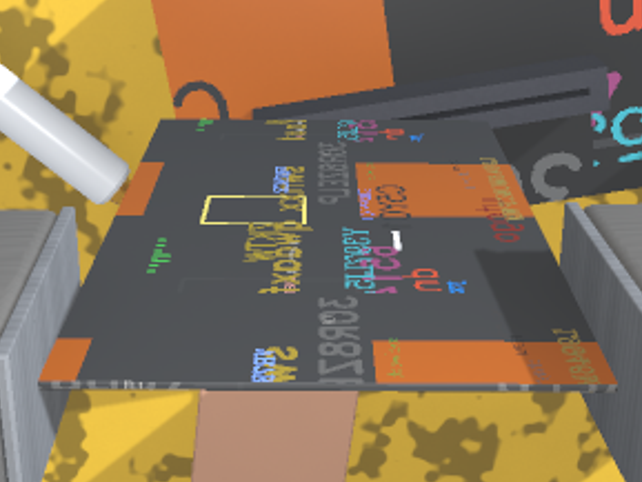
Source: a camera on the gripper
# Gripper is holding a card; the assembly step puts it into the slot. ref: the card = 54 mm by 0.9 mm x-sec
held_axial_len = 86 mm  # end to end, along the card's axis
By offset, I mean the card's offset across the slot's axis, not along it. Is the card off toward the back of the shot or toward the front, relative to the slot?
Toward the front
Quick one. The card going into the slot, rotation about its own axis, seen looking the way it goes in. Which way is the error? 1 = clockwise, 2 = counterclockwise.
1
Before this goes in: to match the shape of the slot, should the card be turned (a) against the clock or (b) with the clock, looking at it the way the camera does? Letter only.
a
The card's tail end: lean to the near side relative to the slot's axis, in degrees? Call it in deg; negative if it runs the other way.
1.7
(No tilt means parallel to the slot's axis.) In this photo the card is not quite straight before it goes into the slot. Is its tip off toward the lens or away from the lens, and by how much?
Away from the lens, 1.7°
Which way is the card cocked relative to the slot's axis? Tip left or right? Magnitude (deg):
2.1° right
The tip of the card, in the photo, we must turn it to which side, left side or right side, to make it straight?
left
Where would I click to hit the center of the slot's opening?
[431, 116]
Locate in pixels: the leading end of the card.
[323, 122]
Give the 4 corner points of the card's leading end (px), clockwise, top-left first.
[169, 118], [478, 120], [478, 125], [169, 123]
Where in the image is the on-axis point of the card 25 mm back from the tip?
[324, 171]
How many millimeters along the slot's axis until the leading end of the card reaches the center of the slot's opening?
4.8 mm
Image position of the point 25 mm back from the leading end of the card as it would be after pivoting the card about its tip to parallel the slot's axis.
[331, 174]
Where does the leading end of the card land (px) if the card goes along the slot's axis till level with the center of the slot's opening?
[322, 113]
